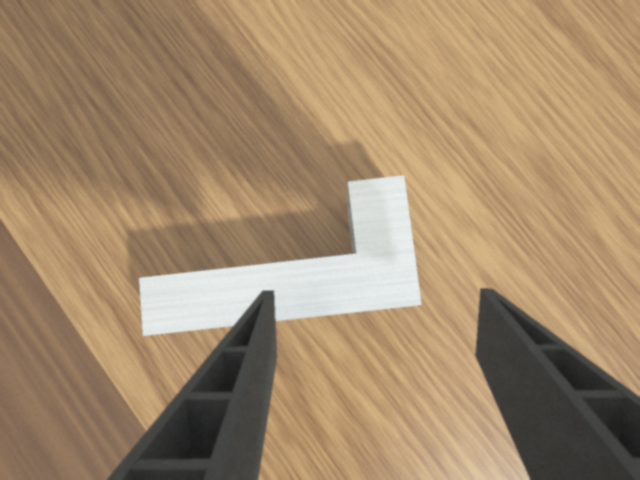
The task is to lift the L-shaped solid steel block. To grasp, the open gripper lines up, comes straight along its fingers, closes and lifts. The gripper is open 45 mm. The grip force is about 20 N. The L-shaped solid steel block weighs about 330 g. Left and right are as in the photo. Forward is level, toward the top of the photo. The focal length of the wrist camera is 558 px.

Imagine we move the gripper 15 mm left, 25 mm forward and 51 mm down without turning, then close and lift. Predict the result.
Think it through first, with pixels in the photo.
Open fingertips: (244, 242) and (385, 241)
Their height above the table: 10 mm
Way in: a finger hits the L-shaped solid steel block at (397, 288).
Answer: A finger hits the L-shaped solid steel block on the way in.

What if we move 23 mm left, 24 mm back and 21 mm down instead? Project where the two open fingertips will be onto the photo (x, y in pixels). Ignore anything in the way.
(195, 415) and (370, 414)

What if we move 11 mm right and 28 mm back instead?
(326, 456) and (535, 455)

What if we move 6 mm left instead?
(248, 324) and (449, 322)
